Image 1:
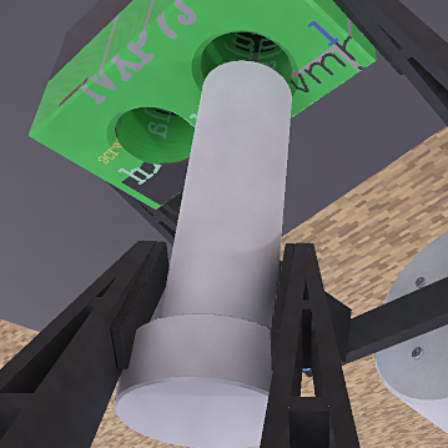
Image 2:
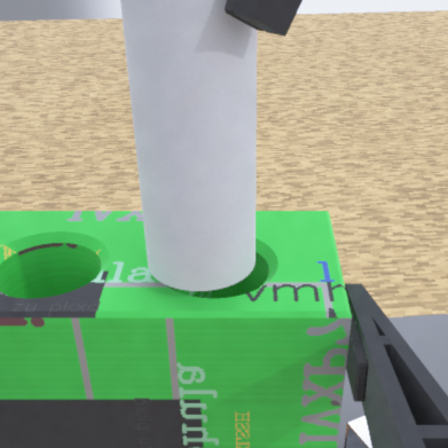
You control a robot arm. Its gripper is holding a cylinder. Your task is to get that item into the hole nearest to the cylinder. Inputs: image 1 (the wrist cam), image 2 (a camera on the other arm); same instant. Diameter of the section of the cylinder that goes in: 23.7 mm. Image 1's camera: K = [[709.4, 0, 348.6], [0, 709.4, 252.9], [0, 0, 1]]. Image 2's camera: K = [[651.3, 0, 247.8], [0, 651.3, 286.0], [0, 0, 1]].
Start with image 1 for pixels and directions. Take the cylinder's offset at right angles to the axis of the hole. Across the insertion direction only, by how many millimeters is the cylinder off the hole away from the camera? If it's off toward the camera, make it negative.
+4.7 mm

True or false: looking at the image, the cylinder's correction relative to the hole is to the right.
False

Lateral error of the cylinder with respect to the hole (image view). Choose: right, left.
Right
